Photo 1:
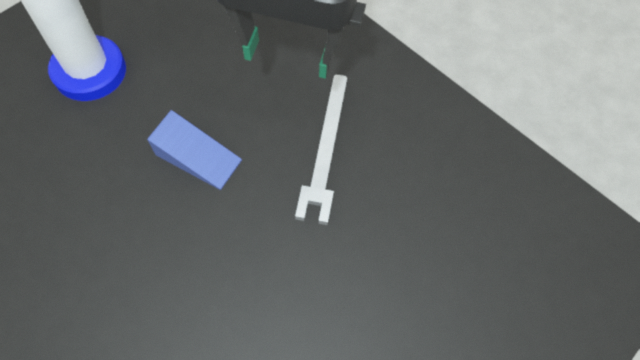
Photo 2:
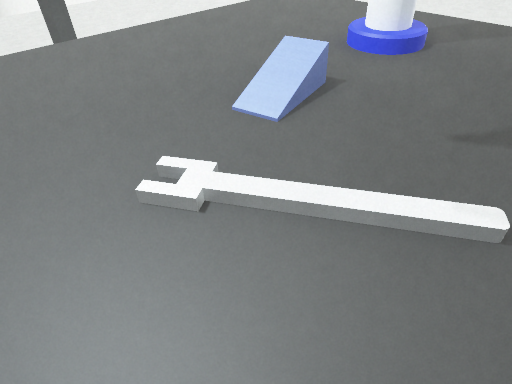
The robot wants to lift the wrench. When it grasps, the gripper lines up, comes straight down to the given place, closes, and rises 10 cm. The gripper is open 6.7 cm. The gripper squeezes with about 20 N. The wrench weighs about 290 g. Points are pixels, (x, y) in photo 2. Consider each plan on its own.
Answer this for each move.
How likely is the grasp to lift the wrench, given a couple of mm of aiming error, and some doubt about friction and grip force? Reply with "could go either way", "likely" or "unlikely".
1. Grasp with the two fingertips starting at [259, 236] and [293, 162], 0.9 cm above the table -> could go either way
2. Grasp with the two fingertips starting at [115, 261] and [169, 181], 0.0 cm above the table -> unlikely
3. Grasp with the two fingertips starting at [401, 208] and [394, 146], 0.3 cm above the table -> unlikely
